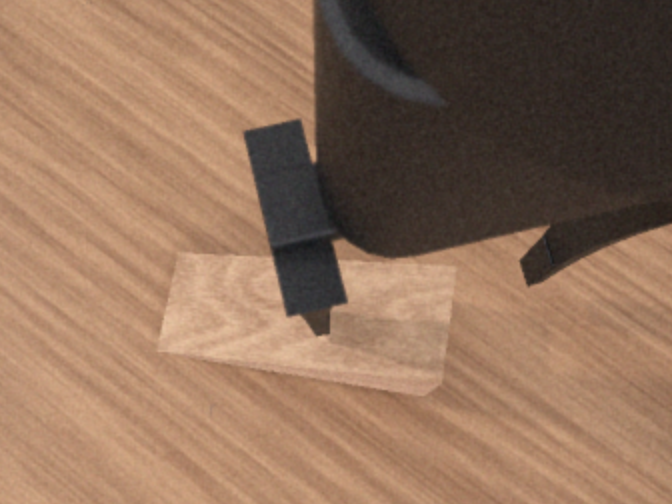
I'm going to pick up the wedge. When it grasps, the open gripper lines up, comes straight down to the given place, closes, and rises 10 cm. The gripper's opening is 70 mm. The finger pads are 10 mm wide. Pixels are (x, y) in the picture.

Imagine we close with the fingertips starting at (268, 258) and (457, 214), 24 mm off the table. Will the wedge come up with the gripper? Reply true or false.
false
